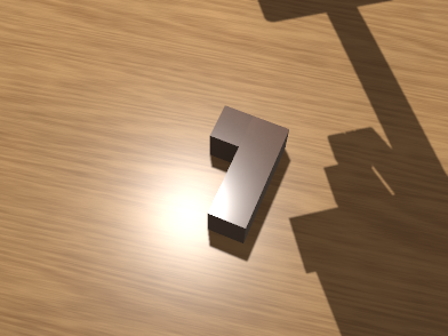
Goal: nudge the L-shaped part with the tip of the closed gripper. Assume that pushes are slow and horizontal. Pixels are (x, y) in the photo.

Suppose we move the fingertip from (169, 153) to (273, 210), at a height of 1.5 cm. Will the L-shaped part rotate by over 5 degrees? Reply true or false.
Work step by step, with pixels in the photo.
In the photo, it goes mostly right.
The center of mass is at (244, 169).
The push's line passes below the center of mass.
Pushing right, below the center of mass, turns it counterclockwise.
Answer: true
